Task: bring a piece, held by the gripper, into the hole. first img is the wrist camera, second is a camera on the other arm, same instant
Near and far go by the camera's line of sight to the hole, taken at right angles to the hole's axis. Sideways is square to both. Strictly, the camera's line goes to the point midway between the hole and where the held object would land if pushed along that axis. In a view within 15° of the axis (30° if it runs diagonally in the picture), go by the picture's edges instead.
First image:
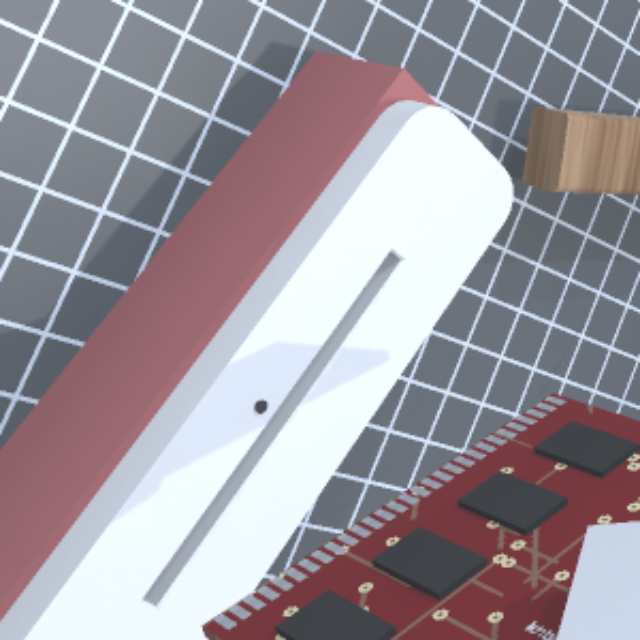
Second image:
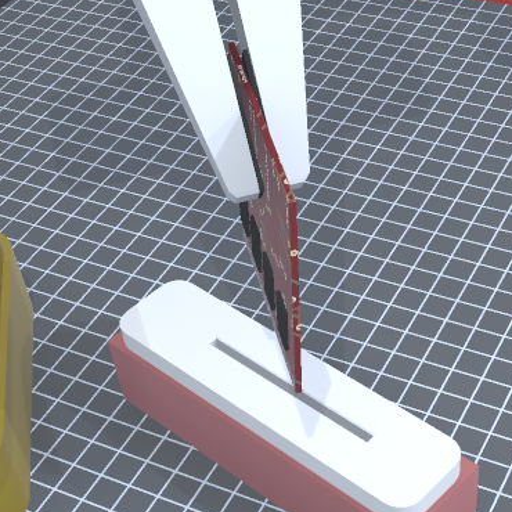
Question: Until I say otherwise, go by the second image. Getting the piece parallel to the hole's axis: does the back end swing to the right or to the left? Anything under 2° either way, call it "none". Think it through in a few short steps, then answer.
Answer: Leading end at [270, 309]
50 mm back along its center line: [261, 154]
If it were straight, that would be at [249, 149]
The difference has a component of 11.7 px to the right
At about 4.41 px/mm, that's 11.7 / 4.41 = 2.7 mm
Its back end leans asin(2.7 / 50) = 3° that way, so its leading end points to the left
Final answer: left
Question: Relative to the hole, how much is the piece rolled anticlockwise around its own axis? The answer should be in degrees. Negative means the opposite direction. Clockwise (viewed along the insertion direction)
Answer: -33
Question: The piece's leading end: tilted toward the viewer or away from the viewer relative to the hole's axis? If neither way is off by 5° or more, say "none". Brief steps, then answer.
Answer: Leading end at [270, 309]
50 mm back along its center line: [261, 154]
If it were straight, that would be at [249, 149]
The difference has a component of 6.1 px toward the viewer
At about 2.59 px/mm, that's 6.1 / 2.59 = 2.4 mm
Its back end leans asin(2.4 / 50) = 3° that way, so its leading end points away from the viewer
Final answer: none
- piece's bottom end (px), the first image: [398, 500]
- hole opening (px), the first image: [280, 420]
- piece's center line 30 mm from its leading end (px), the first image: [553, 570]
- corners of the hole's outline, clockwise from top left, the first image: [392, 251], [402, 260], [157, 607], [143, 600]
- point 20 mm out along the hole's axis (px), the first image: [355, 463]
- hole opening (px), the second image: [287, 386]
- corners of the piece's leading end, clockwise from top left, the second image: [243, 238], [249, 237], [301, 390], [294, 391]
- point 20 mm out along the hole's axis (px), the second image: [281, 336]
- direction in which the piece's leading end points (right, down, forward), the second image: [0.02, 0.63, 0.77]
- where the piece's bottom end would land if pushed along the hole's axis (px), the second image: [281, 387]
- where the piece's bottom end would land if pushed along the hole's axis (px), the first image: [282, 431]
